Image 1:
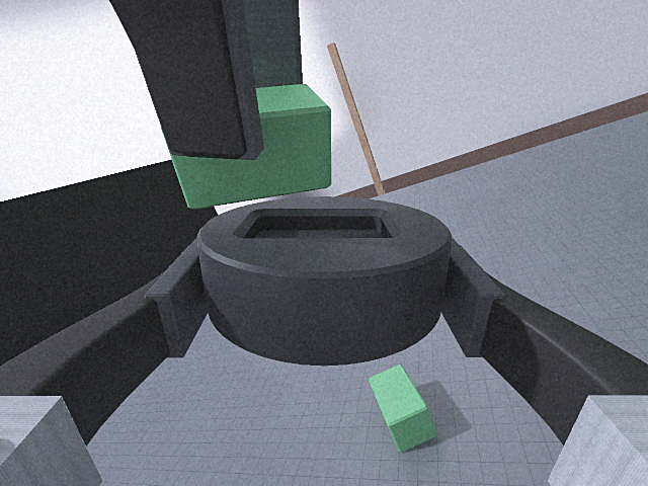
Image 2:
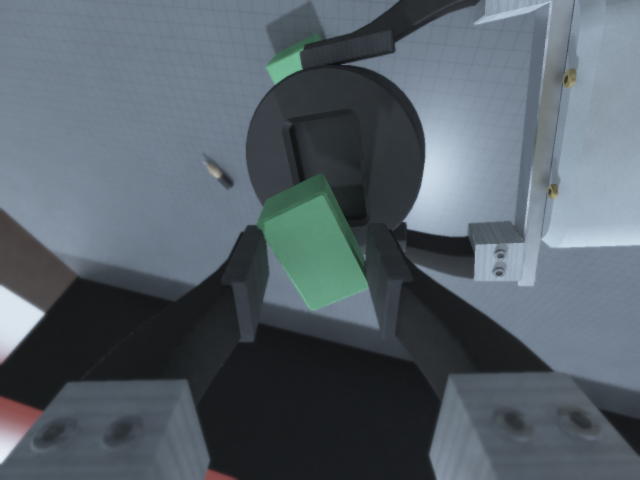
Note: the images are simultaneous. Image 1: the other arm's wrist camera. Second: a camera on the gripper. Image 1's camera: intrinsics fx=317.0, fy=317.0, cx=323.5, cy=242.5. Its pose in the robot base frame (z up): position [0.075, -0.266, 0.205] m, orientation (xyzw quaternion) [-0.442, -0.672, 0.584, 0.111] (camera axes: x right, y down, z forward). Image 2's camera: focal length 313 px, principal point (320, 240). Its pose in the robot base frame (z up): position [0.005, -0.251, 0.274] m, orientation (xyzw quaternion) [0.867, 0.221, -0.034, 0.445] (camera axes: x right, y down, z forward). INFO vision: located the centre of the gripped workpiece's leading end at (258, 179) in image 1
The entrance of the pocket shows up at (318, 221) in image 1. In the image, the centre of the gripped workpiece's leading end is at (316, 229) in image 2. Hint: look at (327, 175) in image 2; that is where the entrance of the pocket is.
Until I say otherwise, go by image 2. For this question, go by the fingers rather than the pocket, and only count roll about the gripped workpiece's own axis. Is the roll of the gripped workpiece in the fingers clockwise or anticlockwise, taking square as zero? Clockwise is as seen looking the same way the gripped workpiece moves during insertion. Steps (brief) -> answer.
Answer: Across its leading end, its midline runs from (291, 240) to (342, 217)
Square in the fingers, that would run from (288, 229) to (344, 228)
So it's rolled about 26° anticlockwise
Final answer: anticlockwise
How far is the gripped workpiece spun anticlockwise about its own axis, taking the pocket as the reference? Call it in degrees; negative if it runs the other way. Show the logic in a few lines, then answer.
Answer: Across its leading end, its midline runs from (291, 240) to (342, 217)
Matched to the pocket, that would run from (288, 234) to (344, 224)
So it's rolled about 16° anticlockwise
Final answer: 16
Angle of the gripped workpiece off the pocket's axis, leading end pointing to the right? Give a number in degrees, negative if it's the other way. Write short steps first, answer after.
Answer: Leading end at (316, 229)
20 mm back along its center line: (317, 256)
If it were straight, that would be at (296, 256)
The difference has a component of 20.0 px to the right
At about 3.05 px/mm, that's 20.0 / 3.05 = 6.6 mm
Its tail end leans asin(6.6 / 20) = 19° that way, so its leading end points to the left
Final answer: -19
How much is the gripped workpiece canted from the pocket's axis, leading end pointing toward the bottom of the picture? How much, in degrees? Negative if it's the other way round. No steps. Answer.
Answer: 3
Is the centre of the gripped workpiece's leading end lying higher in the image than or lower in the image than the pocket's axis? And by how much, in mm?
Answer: lower, 17.2 mm
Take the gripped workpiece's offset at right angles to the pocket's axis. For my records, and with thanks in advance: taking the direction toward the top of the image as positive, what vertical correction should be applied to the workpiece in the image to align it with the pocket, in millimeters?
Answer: +17.2 mm
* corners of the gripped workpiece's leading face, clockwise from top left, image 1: (194, 172), (309, 156), (328, 187), (192, 209)
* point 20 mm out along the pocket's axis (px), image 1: (317, 147)
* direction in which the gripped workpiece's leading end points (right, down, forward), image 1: [0.02, 0.77, 0.64]
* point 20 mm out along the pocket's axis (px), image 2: (308, 193)
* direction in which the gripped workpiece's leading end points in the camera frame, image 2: [-0.02, -0.45, 0.89]
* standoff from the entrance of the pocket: 11.1 mm
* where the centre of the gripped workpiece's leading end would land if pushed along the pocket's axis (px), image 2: (325, 217)
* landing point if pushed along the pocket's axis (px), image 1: (261, 217)
